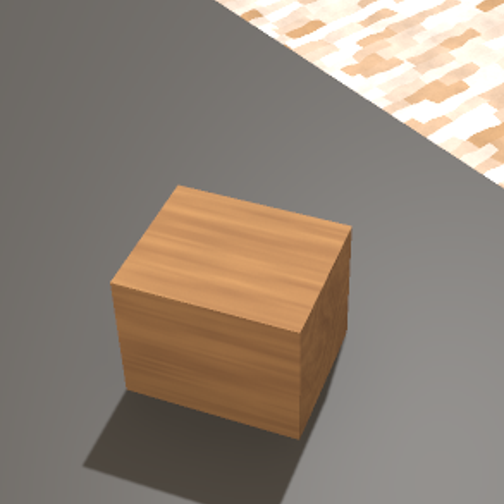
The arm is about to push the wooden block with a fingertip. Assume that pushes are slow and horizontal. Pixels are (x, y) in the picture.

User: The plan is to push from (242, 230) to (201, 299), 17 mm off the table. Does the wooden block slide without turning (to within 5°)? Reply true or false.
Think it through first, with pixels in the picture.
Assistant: In the picture, it goes mostly down.
The center of mass is at (237, 309). Projected to the push's height, it's at (238, 331).
The push's line passes left of the center of mass.
Pushing down, left of the center of mass, turns it counterclockwise.
Answer: false
